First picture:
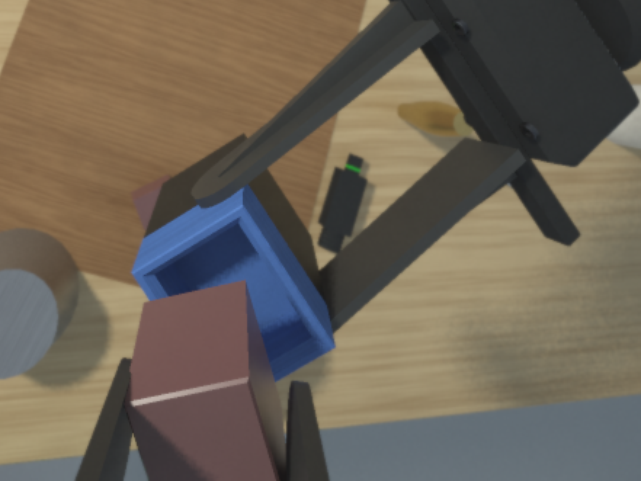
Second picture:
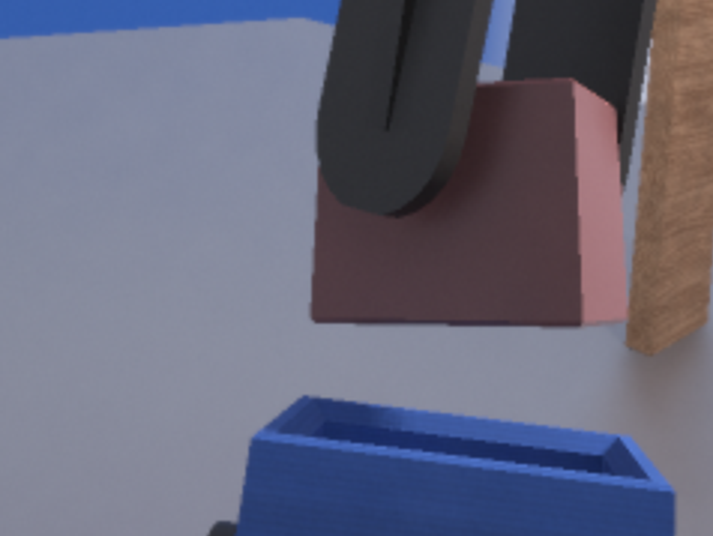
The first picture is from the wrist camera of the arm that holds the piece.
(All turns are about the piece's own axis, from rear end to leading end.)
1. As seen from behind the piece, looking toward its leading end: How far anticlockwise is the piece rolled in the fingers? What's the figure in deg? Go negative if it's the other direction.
19
